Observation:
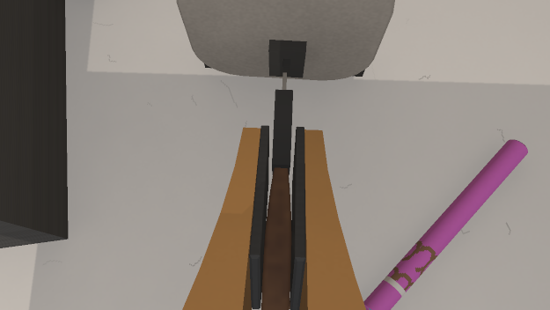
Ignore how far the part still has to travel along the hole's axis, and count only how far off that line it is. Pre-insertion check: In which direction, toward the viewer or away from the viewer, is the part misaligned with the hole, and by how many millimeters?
Away from the viewer, 4.6 mm
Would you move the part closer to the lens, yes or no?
Yes
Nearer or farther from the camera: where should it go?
nearer
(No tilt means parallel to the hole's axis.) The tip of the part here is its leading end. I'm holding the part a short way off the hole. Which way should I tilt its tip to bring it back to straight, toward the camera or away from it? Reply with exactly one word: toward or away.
away
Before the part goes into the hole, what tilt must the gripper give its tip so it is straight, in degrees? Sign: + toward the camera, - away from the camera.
-2°
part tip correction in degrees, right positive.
2
